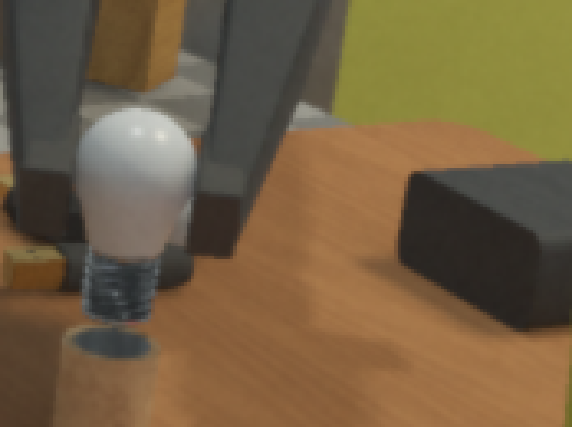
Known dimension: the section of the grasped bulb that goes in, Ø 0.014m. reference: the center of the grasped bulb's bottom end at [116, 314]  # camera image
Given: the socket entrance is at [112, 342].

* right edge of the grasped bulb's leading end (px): [151, 318]
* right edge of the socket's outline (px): [151, 347]
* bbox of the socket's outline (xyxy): [73, 327, 151, 358]
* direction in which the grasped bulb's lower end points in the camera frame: [-0.15, 0.96, 0.23]

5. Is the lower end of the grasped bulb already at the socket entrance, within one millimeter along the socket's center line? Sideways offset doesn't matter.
no
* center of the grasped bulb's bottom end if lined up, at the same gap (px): [116, 314]
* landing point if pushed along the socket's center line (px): [112, 343]

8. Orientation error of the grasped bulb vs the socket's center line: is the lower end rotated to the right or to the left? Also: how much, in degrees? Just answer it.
0°
